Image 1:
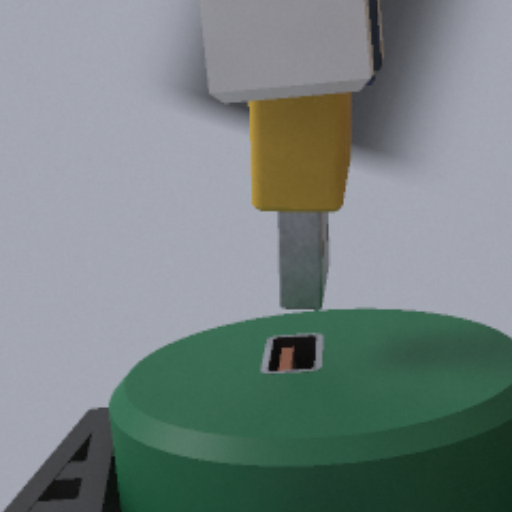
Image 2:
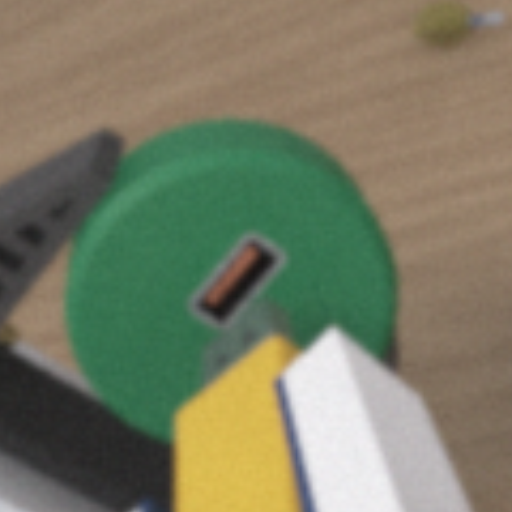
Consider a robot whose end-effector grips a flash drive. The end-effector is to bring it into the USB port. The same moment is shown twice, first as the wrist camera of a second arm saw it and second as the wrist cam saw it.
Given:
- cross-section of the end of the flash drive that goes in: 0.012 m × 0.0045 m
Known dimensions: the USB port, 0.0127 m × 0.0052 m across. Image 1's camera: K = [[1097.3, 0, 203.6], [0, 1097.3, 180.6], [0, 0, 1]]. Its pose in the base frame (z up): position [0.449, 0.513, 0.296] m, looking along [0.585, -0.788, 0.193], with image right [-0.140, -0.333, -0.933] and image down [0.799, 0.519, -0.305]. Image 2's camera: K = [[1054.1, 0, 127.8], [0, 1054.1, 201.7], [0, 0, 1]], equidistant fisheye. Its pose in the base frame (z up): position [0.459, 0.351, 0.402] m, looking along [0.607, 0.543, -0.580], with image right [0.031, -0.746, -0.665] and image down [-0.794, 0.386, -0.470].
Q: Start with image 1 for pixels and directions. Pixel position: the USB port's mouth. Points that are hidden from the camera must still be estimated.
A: (293, 352)
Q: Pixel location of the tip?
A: (305, 287)
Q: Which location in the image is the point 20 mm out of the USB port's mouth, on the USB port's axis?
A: (276, 181)
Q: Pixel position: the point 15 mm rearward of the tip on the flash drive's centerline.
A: (303, 158)
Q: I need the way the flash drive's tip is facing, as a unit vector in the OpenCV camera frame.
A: [0.04, 0.95, 0.32]
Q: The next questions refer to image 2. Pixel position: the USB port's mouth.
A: (236, 282)
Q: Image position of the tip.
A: (245, 330)
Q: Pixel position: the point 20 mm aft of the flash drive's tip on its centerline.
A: (253, 439)
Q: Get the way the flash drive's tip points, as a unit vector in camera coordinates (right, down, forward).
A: [0.04, -0.53, 0.85]
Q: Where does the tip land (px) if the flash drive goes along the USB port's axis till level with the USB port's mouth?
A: (239, 302)
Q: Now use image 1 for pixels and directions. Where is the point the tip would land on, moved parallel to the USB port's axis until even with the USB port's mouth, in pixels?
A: (312, 357)
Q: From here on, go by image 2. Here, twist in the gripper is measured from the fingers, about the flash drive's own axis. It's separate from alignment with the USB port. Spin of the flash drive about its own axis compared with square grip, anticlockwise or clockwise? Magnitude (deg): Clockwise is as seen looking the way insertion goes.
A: 0°
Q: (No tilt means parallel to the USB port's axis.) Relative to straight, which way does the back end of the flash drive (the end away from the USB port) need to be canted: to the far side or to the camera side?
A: Camera side
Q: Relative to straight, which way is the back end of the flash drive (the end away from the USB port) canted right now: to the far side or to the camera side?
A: Far side
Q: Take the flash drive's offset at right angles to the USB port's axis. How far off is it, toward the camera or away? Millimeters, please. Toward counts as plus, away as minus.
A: -3 mm
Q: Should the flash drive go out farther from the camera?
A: No
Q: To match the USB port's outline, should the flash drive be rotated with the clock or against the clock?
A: against
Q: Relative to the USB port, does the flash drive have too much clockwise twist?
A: Yes.
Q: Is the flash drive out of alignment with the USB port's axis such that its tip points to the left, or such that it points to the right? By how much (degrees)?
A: 5° right
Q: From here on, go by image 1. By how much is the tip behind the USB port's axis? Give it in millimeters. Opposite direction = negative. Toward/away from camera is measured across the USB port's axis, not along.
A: -2
